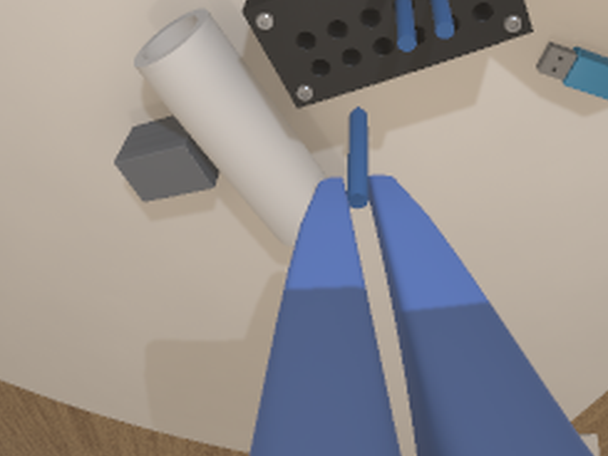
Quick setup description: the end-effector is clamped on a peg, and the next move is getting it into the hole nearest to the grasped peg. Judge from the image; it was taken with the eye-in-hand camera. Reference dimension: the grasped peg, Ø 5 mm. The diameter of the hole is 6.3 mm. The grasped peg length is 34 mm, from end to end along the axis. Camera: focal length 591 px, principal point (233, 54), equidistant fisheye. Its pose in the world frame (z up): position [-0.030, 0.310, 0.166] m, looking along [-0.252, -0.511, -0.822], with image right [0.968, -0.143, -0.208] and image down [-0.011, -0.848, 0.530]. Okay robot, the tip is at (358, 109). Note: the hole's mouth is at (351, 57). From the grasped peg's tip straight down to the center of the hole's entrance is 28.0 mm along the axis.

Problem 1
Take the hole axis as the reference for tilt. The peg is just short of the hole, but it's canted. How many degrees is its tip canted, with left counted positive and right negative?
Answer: +2.2°
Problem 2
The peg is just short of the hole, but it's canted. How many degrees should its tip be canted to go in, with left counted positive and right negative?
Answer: -2.2°
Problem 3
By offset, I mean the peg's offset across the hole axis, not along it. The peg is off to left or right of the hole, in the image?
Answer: Right
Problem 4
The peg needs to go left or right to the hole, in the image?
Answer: Left
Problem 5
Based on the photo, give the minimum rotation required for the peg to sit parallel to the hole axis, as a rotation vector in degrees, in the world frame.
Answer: [0, -2, 0]
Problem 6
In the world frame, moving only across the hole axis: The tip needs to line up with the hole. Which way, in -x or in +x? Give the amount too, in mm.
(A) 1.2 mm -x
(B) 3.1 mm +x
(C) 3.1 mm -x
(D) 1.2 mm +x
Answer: C
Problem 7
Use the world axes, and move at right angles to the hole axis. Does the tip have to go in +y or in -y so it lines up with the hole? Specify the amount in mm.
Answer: -y, 0.9 mm
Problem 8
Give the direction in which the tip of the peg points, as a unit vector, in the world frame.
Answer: [-0.04, 0.01, -1.00]
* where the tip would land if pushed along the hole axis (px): (361, 54)
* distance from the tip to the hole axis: 3.3 mm
